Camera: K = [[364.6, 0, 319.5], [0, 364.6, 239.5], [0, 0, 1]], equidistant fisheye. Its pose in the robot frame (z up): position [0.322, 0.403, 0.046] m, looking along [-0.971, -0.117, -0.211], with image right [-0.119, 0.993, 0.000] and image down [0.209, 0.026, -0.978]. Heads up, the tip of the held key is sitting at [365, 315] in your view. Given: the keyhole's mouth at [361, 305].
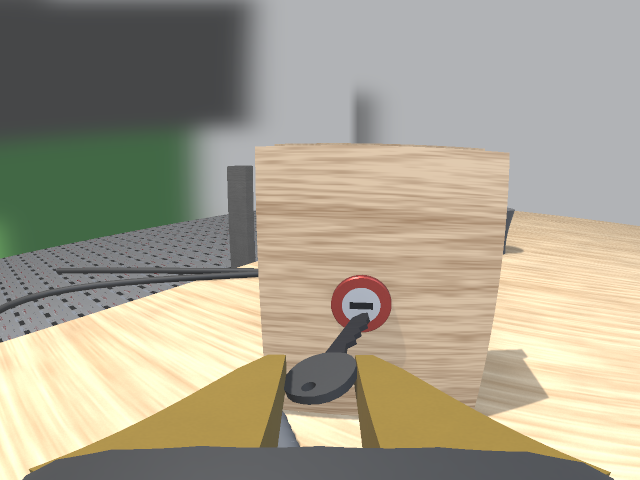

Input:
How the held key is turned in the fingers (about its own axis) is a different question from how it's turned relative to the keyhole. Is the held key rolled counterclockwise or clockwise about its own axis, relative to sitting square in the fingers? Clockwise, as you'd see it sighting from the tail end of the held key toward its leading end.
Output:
Counterclockwise

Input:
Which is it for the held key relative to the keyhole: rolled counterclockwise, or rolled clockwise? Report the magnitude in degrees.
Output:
Counterclockwise, 17°

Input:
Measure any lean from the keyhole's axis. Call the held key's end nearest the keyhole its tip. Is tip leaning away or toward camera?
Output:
toward

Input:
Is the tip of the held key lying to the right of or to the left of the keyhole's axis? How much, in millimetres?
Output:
Right, 1.6 mm

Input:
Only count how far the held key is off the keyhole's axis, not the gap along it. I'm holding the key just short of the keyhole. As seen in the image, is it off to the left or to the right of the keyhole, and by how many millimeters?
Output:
To the right, 1.6 mm

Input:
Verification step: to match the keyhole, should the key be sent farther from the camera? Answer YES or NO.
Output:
NO

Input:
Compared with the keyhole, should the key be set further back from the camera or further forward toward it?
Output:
Further forward

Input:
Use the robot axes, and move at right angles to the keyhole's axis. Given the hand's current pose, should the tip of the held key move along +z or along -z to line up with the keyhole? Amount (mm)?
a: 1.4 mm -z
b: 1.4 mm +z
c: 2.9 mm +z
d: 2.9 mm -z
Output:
c

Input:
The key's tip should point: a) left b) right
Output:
a

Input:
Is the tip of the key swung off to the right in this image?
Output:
Yes.

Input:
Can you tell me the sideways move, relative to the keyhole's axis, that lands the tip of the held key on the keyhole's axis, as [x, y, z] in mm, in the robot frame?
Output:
[0.0, -1.6, 2.9]

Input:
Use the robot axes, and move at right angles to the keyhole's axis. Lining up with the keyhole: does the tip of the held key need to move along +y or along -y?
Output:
-y

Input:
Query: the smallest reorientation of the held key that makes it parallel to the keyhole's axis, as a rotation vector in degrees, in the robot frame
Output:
[0, -8, 19]

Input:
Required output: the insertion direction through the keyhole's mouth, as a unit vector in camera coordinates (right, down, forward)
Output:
[0.13, -0.21, 0.97]

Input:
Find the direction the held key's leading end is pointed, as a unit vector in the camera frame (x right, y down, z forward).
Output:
[0.45, -0.32, 0.84]

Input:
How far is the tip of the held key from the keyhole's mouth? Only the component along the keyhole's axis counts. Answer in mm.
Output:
1.2 mm

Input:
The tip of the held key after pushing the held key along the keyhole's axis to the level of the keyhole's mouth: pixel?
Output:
[365, 313]
